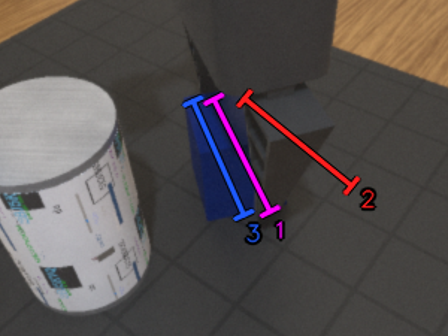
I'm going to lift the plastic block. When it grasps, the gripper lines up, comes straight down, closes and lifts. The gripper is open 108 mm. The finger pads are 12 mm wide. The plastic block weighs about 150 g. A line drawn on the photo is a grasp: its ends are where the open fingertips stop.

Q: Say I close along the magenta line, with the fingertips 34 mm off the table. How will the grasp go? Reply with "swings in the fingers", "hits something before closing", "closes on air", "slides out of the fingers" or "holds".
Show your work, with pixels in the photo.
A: Open fingertips: (213, 99) and (270, 211)
Way in: clear.
The fingers overlap it by 27 mm from their tips.
Width at the pads: 52 mm
Once gripped, the pads press on it about 5° from head-on.
Weight: about 150 g
Center of mass: (236, 152), 2 mm horizontally from the middle of where it's gripped
The pads can hold that.
Answer: holds
